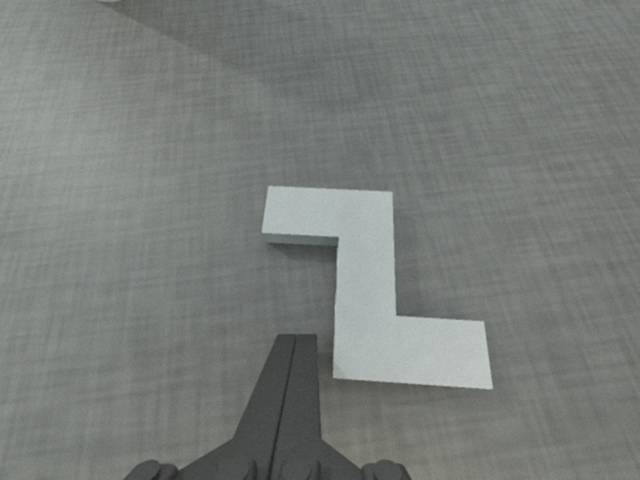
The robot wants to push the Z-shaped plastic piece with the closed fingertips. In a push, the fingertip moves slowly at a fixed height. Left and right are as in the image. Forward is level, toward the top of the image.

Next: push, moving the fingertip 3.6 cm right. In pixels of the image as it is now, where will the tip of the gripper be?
(396, 352)

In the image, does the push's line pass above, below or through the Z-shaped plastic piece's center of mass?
Below it

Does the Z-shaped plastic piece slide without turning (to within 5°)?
No

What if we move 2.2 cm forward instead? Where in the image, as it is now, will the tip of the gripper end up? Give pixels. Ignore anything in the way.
(298, 293)

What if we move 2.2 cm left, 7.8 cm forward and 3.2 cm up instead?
(232, 119)
